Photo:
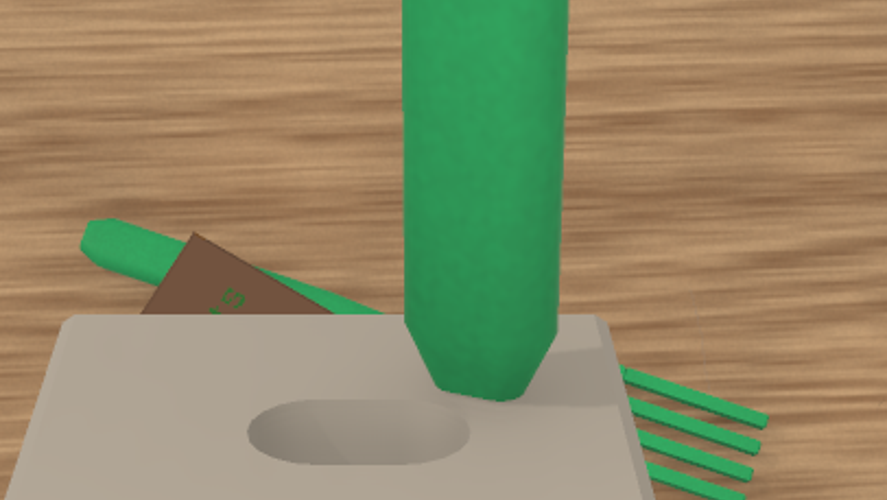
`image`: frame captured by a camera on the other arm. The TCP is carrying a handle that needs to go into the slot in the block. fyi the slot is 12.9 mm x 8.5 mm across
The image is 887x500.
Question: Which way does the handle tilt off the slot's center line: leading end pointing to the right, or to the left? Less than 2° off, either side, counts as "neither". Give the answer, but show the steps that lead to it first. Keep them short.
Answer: Leading end at [479, 386]
20 mm back along its center line: [483, 55]
If it were straight, that would be at [490, 56]
The difference has a component of 7.2 px to the left
At about 18.19 px/mm, that's 7.2 / 18.19 = 0.4 mm
Its rear end leans asin(0.4 / 20) = 1° that way, so its leading end points to the right
So: neither

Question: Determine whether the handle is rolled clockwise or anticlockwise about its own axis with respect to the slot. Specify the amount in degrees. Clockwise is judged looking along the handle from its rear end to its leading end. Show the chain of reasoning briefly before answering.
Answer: Across its leading end, its midline runs from [437, 378] to [522, 395]
Matched to the slot, that would run from [432, 387] to [526, 385]
So it's rolled about 28° clockwise
So: 28° clockwise

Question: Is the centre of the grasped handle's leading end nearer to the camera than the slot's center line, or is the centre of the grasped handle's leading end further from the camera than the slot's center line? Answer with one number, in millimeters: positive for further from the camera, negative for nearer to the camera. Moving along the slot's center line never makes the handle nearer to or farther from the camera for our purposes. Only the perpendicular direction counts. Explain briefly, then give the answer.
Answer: Leading end at [479, 386], slot at [358, 430]
Gap along the axis ≈ 0.2 mm
Pushed straight in, it lands at [479, 389]
Its miss has a component of 43.1 px further from the camera
Scale that way ≈ 7.39 px/mm
Offset = 43.1 / 7.39 = 5.8 mm
So: 5.8
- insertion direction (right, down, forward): [0.00, 0.86, 0.51]
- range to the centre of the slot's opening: 11.3 cm
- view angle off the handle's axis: 65°
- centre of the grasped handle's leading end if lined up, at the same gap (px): [358, 427]
